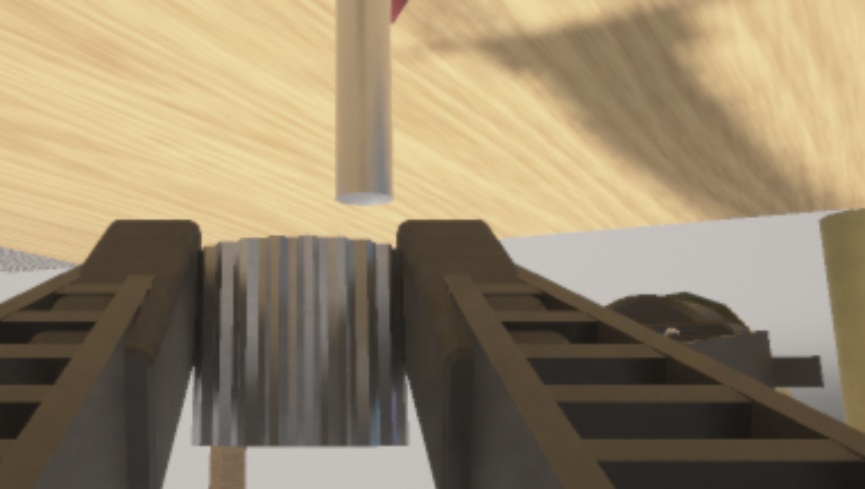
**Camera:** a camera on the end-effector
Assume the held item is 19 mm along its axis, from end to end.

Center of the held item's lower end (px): (300, 253)
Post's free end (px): (364, 199)
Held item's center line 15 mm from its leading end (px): (300, 400)
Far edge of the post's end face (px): (363, 205)
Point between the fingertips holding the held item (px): (298, 279)
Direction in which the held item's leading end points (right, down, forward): [0.00, -0.95, 0.30]
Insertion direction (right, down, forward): [0.01, -0.95, 0.30]
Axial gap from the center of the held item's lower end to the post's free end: 6.6 mm
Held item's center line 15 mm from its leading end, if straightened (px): (298, 400)
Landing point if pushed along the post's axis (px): (300, 193)
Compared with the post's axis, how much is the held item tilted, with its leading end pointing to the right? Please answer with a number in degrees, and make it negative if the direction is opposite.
-1
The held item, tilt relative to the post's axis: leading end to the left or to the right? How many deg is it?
Left, 1°
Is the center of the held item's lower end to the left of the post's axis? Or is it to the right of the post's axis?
Left
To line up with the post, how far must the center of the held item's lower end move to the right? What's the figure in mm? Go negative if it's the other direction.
+6.9
